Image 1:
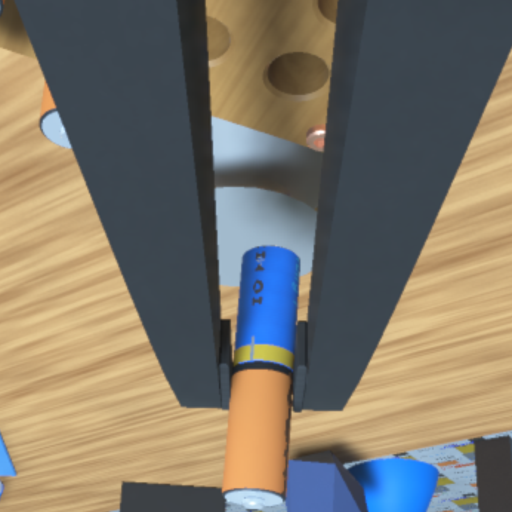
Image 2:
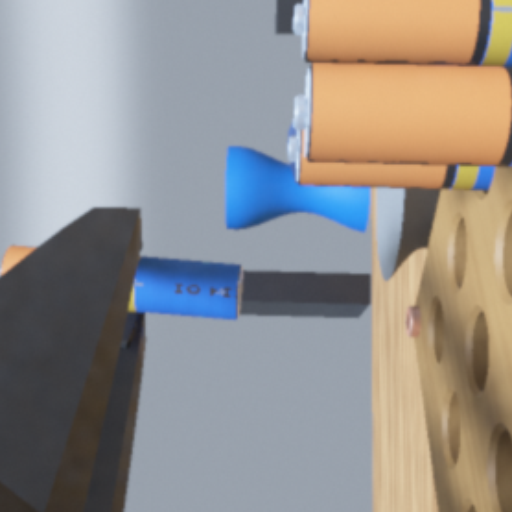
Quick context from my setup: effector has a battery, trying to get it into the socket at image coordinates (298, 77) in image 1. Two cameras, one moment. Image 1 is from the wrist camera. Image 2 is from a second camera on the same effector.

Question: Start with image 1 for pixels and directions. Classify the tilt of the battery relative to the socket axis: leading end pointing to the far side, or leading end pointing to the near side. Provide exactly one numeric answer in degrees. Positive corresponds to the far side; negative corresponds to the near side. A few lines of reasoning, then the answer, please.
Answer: If it were straight, the battery would be seen about 59° from end-on
It's seen about 61° from end-on
Its back end leans 61 - 59 = 2° to the far side, so its leading end points to the near side
Answer: -2

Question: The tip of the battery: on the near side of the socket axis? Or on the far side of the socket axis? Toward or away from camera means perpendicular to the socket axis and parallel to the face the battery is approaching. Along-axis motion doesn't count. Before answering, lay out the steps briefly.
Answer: Image 1: leading end at (271, 258), socket at (298, 77)
Image 2: leading end at (240, 292), socket at (435, 332)
Let g be the gap along the axis, d the offset away from image 1's camera, and s the offset to the right in image 1
s ≈ -4.4 mm
In image 1 it looks 30.7 mm out along the axis: 0.75 g + 0.66 d + 0.01 s = 30.7
In image 2 it looks 35.7 mm out along the axis: 0.98 g + 0.19 d + 0.09 s = 35.7
Solving: g = 35.7 mm, d = 6.1 mm
Answer: far side

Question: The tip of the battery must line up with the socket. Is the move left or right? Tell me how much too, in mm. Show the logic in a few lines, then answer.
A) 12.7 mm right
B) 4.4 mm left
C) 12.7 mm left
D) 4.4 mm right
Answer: Leading end at (271, 258), socket at (298, 77)
Gap along the axis ≈ 35.8 mm
Pushed straight in, it lands at (274, 98)
Its miss has a component of 22.9 px left
Scale that way ≈ 5.25 px/mm
Offset = 22.9 / 5.25 = 4.4 mm
Answer: D
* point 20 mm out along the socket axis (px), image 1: (297, 165)
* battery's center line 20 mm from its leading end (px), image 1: (263, 362)
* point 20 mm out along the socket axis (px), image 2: (325, 329)
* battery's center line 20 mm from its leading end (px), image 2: (134, 283)
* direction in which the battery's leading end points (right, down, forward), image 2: [1.00, 0.08, -0.04]
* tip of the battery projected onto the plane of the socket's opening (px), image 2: (432, 297)
